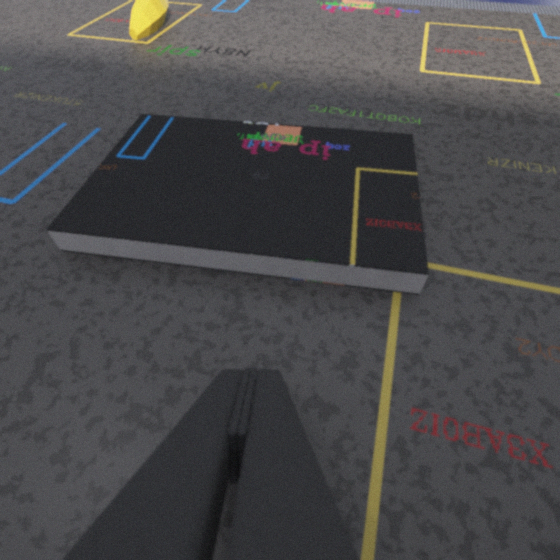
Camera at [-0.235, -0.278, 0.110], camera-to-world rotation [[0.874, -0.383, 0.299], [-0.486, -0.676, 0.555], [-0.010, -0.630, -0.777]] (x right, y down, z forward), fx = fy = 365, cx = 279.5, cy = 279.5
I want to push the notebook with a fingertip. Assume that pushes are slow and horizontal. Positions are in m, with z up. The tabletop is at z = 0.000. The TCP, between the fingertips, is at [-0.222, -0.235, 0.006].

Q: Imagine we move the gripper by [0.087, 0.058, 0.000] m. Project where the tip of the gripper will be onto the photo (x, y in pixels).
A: [365, 190]

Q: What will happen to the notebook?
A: It slides, and turns counterclockwise by about 30° (seen from above).
